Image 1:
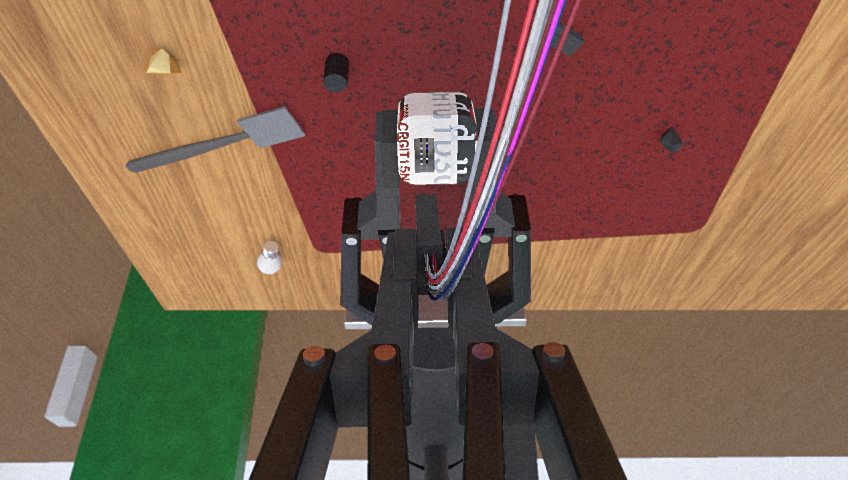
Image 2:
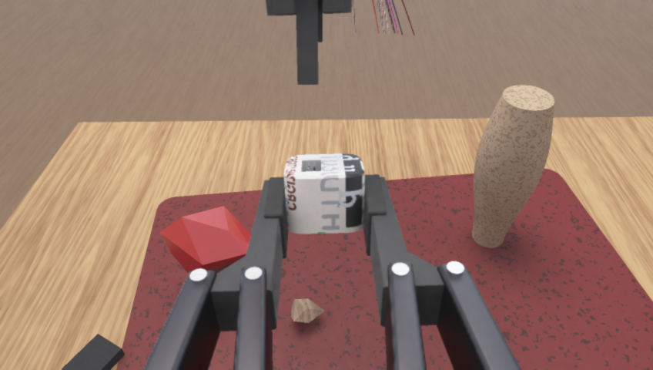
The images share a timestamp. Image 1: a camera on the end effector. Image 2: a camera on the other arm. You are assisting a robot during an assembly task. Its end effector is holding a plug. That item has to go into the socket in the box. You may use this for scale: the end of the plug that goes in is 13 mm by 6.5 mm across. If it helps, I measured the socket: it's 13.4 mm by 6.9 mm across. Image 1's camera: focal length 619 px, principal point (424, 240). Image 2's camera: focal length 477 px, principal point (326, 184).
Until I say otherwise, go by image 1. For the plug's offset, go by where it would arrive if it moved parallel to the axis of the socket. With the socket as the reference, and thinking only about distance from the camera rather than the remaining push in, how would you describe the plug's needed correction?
Closer to the camera
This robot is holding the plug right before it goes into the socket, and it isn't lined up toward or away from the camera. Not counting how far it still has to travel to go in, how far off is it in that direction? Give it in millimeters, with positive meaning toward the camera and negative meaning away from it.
-4.1 mm
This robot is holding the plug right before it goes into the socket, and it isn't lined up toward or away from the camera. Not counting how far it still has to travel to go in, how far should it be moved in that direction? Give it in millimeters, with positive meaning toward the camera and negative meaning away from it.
+4.1 mm
